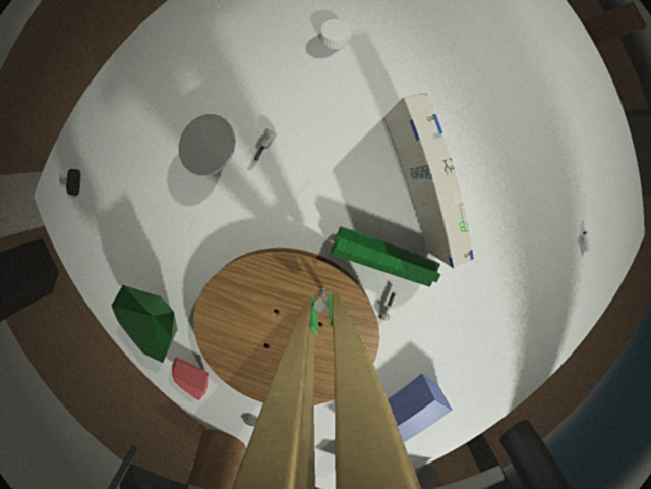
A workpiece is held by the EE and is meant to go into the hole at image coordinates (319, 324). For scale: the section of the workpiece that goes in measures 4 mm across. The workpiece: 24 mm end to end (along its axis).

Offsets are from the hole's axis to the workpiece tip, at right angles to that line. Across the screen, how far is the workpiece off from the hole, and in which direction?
3.0 mm to the right
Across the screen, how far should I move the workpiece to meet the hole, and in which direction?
3.0 mm to the left
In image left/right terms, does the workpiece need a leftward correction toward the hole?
Yes
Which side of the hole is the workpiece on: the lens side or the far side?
the lens side
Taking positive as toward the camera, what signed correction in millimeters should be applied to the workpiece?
-29.0 mm
